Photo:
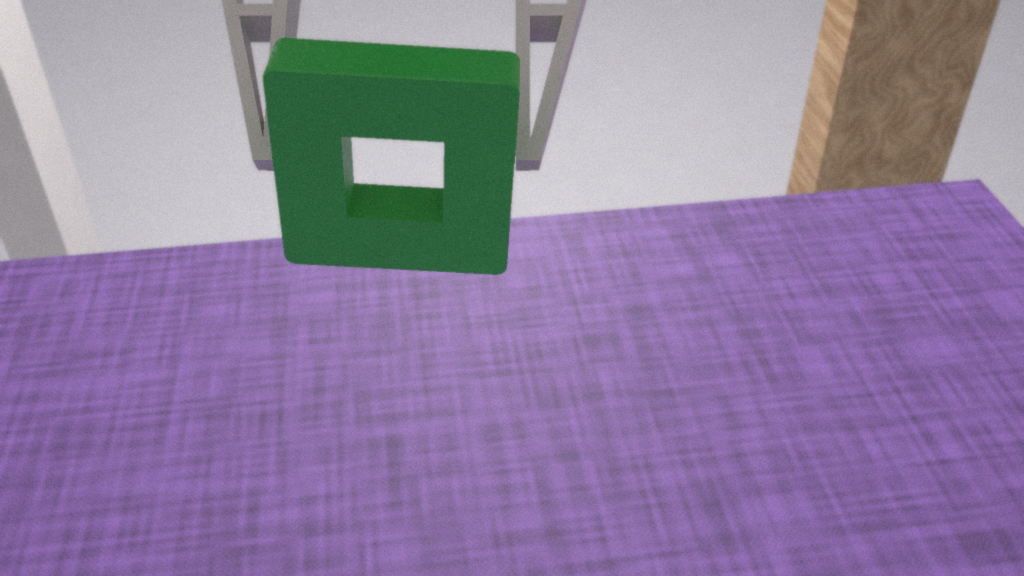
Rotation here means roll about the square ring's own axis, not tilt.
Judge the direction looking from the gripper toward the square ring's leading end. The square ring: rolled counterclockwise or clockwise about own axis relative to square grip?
counterclockwise

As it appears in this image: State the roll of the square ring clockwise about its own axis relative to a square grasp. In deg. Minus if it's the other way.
4

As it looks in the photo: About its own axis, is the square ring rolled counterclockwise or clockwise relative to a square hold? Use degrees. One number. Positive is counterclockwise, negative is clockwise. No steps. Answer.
-4

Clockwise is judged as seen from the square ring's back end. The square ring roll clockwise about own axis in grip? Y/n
no
